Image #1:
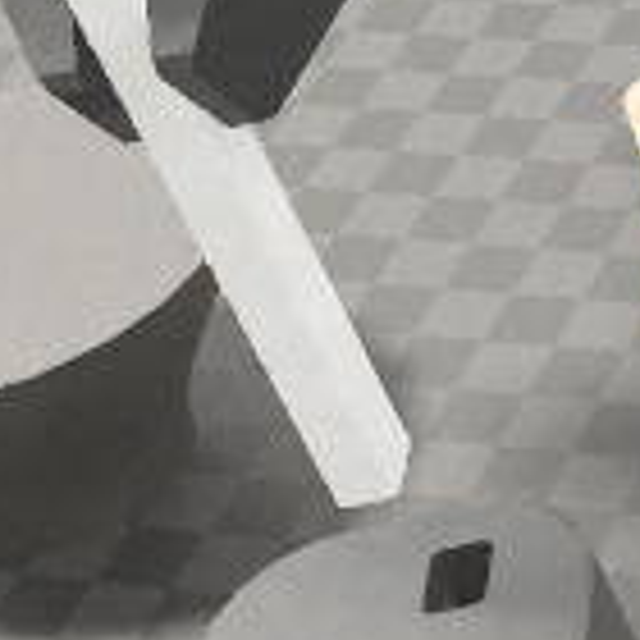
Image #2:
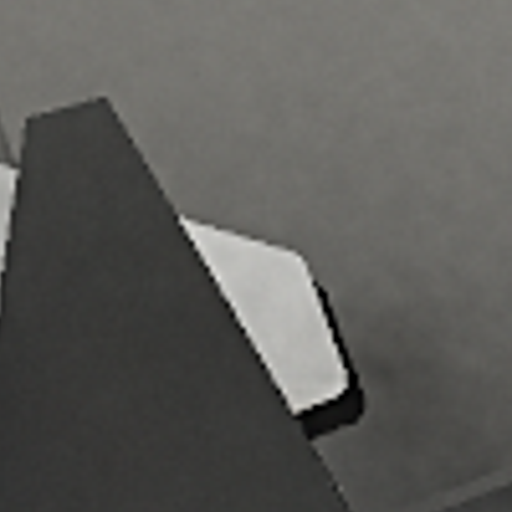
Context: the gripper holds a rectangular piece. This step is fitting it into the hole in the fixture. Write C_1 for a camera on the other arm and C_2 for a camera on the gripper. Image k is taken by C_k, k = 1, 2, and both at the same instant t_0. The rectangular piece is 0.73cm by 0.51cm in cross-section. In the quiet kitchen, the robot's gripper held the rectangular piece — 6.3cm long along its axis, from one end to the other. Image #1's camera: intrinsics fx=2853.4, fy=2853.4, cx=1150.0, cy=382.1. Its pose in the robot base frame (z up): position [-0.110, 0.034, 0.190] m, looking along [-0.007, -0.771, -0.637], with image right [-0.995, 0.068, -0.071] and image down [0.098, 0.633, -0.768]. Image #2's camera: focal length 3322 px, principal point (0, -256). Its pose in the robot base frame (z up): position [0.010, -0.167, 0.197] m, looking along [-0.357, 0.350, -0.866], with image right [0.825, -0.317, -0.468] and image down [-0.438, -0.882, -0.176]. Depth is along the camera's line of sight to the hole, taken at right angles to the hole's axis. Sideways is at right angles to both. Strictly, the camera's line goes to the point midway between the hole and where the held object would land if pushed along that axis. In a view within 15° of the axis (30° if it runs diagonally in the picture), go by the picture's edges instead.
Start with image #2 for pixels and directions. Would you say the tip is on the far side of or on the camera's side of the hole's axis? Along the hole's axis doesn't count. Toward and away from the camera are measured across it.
camera's side
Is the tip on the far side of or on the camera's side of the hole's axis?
camera's side
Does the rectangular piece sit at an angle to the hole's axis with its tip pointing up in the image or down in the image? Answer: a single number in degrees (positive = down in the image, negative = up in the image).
-1.2
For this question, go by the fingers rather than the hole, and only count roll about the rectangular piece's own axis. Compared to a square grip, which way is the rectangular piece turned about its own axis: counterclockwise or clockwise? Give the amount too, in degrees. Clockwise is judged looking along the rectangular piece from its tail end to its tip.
counterclockwise, 7.5 deg
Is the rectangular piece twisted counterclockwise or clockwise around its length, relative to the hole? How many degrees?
clockwise, 0.4 deg
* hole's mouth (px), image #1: (457, 576)
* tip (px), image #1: (374, 473)
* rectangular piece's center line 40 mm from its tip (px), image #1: (155, 53)
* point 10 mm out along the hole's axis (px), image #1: (410, 488)
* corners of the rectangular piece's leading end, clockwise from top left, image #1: (351, 450), (411, 437), (397, 496), (336, 509)
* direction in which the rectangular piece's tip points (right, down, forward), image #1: [0.22, 0.76, 0.61]
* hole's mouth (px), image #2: (296, 364)
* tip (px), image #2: (277, 336)
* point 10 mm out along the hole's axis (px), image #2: (244, 350)
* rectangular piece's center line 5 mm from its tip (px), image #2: (250, 331)
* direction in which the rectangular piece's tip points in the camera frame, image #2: [0.33, 0.22, 0.92]
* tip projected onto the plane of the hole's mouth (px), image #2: (338, 354)
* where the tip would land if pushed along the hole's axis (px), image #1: (431, 579)
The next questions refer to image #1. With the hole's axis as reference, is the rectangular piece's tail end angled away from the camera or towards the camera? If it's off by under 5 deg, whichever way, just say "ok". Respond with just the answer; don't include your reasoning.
ok
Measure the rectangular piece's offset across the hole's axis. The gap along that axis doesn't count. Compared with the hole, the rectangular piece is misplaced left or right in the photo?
Left
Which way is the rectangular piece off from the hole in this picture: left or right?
left
